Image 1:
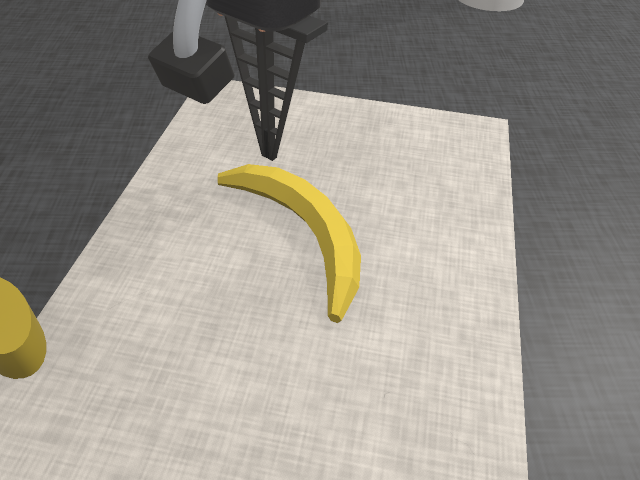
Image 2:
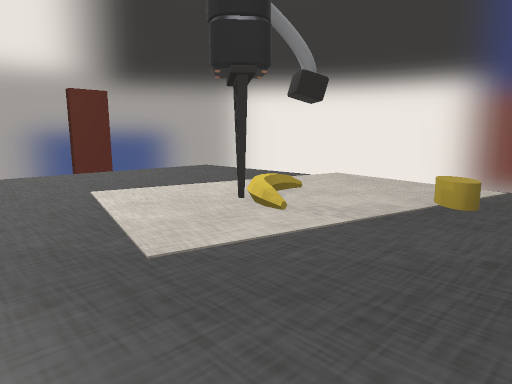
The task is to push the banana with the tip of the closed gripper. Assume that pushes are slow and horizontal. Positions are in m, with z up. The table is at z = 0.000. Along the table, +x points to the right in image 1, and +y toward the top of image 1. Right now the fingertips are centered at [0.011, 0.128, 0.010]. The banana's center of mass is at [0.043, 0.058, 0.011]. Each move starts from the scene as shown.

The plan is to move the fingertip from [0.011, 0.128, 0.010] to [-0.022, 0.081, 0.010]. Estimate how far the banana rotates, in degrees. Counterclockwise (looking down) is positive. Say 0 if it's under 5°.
26

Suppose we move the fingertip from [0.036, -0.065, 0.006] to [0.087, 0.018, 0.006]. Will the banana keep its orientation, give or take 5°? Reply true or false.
false

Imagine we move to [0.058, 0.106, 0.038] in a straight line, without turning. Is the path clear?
Yes

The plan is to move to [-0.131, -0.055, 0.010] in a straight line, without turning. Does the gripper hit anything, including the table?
Yes

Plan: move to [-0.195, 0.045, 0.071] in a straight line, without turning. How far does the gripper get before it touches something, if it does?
All the way

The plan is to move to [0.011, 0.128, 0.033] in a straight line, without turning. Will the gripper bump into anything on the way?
No.
